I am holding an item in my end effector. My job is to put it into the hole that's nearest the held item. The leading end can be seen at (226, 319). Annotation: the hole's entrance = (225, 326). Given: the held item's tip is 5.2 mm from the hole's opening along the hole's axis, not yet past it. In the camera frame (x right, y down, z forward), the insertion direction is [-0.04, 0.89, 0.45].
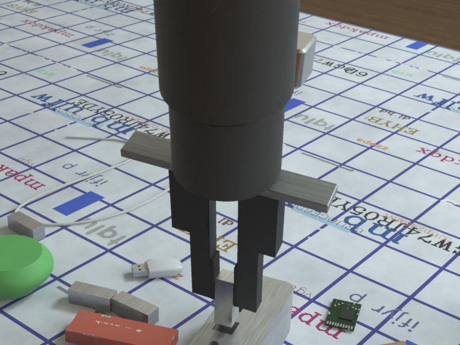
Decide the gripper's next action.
It's lined up and straight, so push it straight in.
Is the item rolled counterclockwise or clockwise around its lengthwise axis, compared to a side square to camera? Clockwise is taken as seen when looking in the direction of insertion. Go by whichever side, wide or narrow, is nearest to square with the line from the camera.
clockwise
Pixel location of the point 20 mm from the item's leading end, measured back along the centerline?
(227, 294)
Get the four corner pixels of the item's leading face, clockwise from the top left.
(221, 312), (238, 317), (231, 327), (213, 322)
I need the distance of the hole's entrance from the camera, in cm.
55.5 cm
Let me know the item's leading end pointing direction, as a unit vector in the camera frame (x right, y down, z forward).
[-0.04, 0.89, 0.45]
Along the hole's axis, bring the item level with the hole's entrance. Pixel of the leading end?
(225, 326)
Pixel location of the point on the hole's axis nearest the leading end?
(226, 319)
